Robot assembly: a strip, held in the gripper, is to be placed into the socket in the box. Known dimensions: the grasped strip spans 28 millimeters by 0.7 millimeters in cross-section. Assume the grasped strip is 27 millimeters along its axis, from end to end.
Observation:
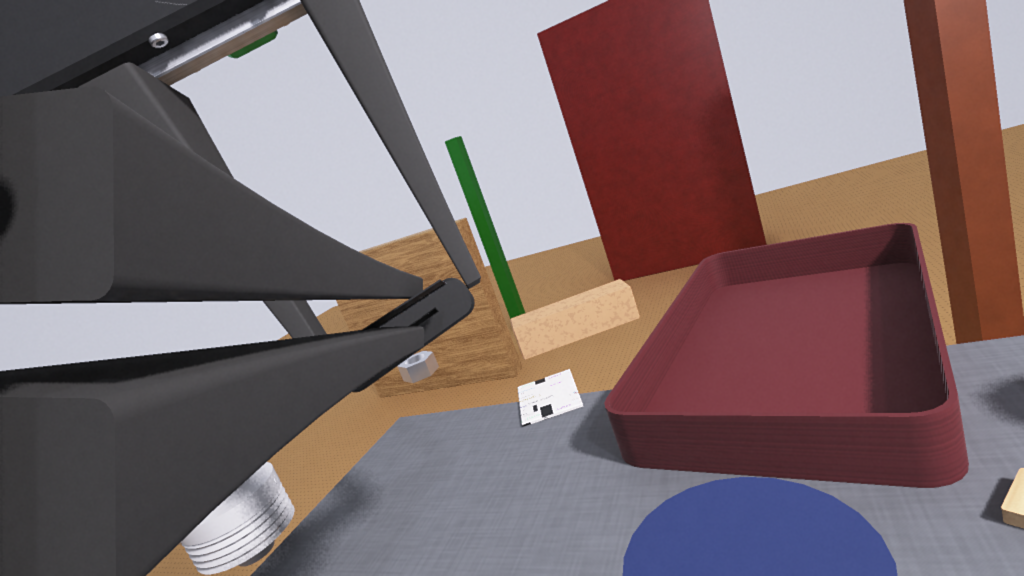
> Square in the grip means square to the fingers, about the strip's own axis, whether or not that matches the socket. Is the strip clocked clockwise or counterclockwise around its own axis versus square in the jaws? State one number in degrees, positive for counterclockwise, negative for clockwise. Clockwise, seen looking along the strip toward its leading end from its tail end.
+32
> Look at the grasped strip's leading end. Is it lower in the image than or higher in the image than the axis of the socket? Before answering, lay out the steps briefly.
Leading end at (407, 308), socket at (400, 335)
Gap along the axis ≈ 13.3 mm
Pushed straight in, it lands at (412, 308)
Its miss has a component of 27.6 px up in the image
Scale that way ≈ 3.08 px/mm
Offset = 27.6 / 3.08 = 9.0 mm
Final answer: higher
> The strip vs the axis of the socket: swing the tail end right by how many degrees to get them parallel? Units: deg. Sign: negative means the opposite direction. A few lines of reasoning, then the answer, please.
Leading end at (407, 308)
20 mm back along its center line: (397, 309)
If it were straight, that would be at (396, 309)
The difference has a component of 0.3 px right
At about 3.85 px/mm, that's 0.3 / 3.85 = 0.1 mm
Its tail end leans asin(0.1 / 20) = 0° that way
Final answer: 0
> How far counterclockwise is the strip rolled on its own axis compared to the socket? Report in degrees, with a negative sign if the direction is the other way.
-2
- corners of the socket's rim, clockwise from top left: (362, 359), (435, 308), (437, 311), (364, 363)
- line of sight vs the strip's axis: 8 deg
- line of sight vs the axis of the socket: 9 deg
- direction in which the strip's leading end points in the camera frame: [-0.06, 0.02, 1.00]
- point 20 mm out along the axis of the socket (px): (389, 340)
